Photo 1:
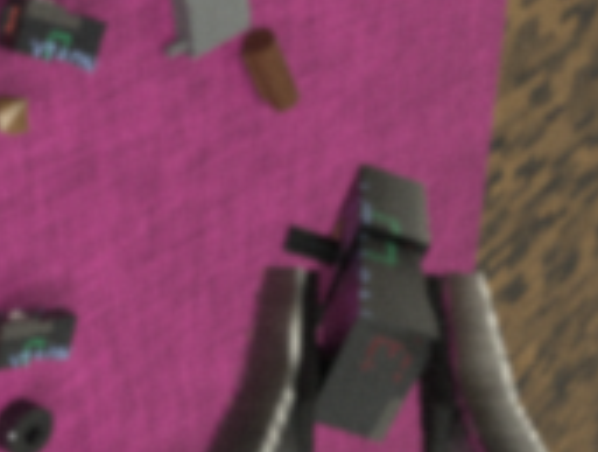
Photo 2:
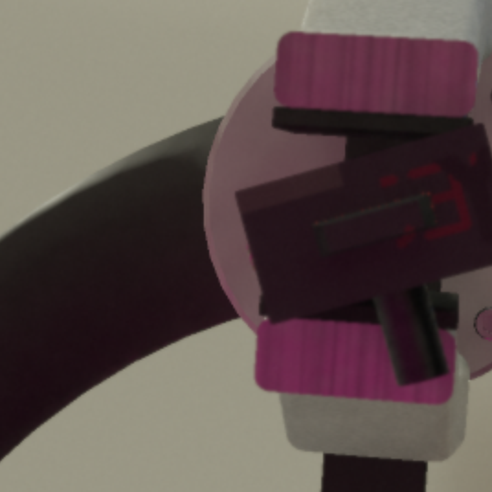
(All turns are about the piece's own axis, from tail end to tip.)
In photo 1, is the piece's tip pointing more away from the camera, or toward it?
away
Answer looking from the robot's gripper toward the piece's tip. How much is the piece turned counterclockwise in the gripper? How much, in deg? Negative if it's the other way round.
-19
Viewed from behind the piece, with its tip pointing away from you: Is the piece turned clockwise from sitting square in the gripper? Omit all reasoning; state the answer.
yes
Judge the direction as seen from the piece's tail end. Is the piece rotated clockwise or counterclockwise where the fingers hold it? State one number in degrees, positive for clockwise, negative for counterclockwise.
19
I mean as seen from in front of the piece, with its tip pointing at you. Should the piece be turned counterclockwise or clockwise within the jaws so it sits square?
clockwise
